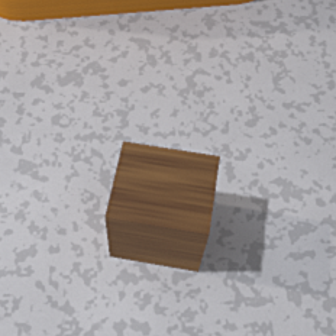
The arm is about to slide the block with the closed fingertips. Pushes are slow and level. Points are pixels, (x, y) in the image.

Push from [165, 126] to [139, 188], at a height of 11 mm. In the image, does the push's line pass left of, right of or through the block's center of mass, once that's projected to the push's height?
Left of it

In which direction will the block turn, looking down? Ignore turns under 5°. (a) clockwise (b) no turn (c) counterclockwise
c
